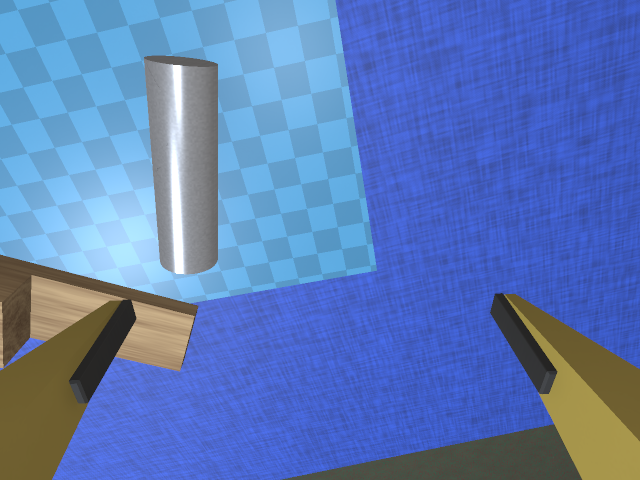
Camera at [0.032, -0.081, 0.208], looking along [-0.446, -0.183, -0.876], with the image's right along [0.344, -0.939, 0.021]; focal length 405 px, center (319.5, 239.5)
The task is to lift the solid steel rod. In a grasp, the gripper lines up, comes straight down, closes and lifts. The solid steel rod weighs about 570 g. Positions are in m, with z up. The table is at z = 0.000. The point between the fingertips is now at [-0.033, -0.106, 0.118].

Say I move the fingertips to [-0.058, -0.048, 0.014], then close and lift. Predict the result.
It's held firmly, and lifts cleanly.

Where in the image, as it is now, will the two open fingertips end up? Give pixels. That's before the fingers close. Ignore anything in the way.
[89, 185] and [286, 182]

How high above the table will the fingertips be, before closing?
0.014 m
